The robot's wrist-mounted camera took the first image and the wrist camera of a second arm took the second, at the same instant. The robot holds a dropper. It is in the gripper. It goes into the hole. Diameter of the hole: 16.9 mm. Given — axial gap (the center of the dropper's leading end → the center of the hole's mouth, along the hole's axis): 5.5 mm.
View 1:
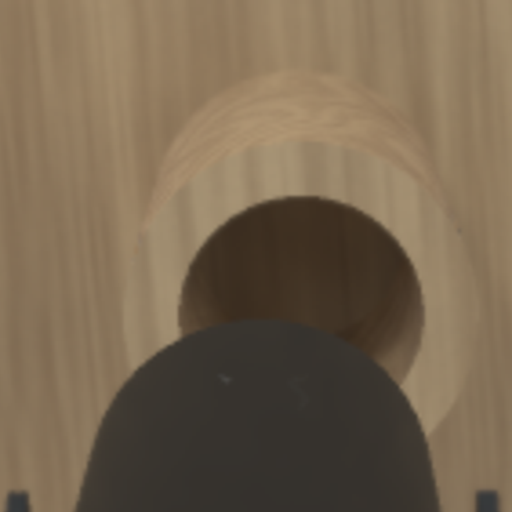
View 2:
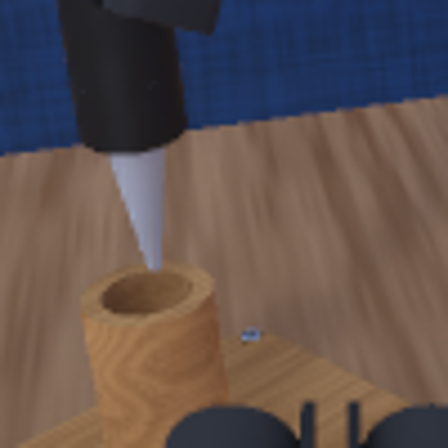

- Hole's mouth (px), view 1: (301, 316)
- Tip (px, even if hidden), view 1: (265, 354)
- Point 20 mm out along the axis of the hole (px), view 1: (303, 398)
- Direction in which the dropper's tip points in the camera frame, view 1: [-0.02, -0.15, 0.99]
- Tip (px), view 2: (154, 268)
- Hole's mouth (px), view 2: (146, 292)
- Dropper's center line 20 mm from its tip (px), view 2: (139, 167)
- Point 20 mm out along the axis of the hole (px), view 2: (130, 194)
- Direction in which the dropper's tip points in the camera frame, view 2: [0.08, 0.92, 0.38]
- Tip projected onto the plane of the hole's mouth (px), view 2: (159, 294)
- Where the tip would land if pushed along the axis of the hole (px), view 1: (266, 333)

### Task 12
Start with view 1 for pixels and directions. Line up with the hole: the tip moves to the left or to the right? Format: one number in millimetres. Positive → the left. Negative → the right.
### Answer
-2

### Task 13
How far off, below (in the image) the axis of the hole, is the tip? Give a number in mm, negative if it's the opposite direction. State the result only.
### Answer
1

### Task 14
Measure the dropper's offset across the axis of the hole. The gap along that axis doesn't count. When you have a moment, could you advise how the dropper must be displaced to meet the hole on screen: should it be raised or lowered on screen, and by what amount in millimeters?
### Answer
Raised, 1 mm
